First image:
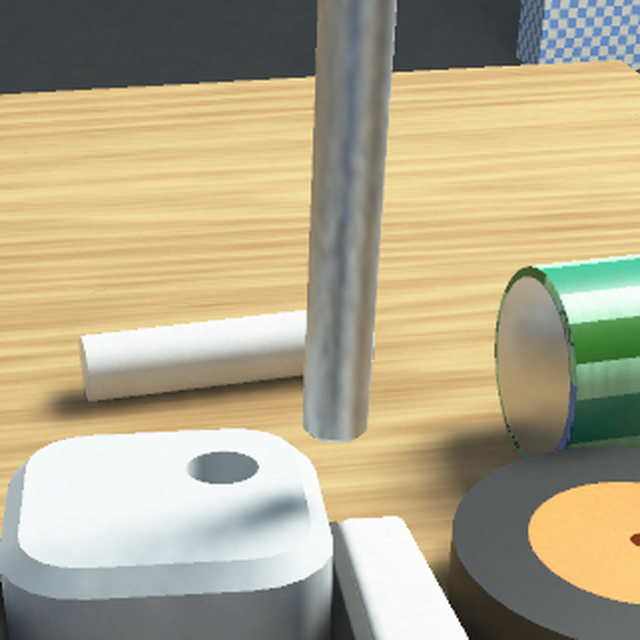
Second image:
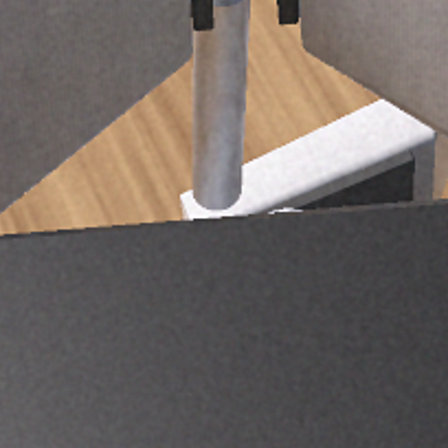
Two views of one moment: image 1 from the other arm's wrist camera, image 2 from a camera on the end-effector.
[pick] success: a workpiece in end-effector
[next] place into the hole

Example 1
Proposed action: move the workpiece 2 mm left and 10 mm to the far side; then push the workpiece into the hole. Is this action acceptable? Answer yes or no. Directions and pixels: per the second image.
No. That move goes the wrong way. Tilt the workpiece's back end 2° to the near side, pivoting on its leading end. Shift the workpiece 2 mm left and 10 mm to the near side. Then slide it straight in.
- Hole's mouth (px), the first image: (222, 467)
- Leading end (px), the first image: (334, 430)
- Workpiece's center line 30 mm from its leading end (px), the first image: (356, 17)
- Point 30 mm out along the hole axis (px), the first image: (211, 83)
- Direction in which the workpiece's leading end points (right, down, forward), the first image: [-0.01, 0.81, 0.59]
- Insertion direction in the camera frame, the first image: [0.02, 0.83, 0.56]
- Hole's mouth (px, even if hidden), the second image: (203, 308)
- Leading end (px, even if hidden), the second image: (216, 191)
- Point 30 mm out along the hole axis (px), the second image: (195, 144)
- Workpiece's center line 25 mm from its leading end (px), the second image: (220, 38)
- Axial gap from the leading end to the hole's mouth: 5 mm
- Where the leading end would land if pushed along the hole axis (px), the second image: (217, 216)
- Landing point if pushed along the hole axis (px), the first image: (333, 489)
